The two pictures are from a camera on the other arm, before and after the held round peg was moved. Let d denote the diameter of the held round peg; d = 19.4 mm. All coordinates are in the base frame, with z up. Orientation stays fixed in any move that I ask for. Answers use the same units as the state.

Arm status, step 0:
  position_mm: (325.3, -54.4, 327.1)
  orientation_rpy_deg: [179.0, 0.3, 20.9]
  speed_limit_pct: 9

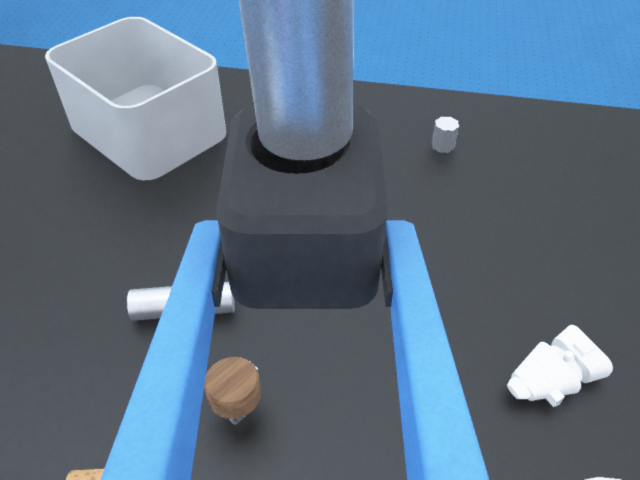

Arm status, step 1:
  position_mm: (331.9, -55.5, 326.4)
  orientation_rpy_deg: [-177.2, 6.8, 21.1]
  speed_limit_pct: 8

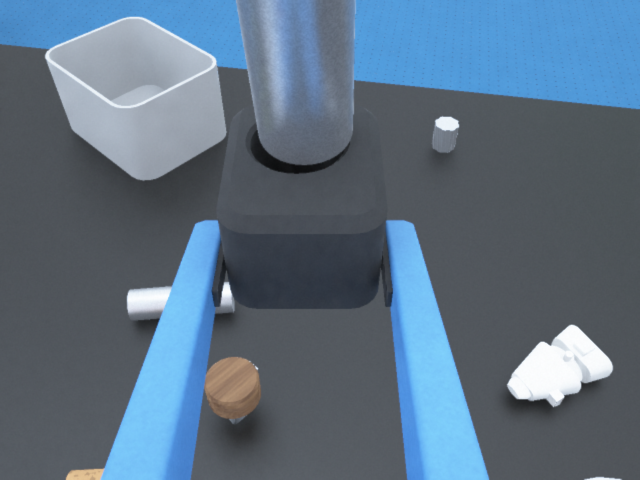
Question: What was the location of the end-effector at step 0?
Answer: (325.3, -54.4, 327.1)

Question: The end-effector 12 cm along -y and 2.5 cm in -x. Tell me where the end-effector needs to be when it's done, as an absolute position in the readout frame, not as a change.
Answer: (306.9, -175.5, 326.4)
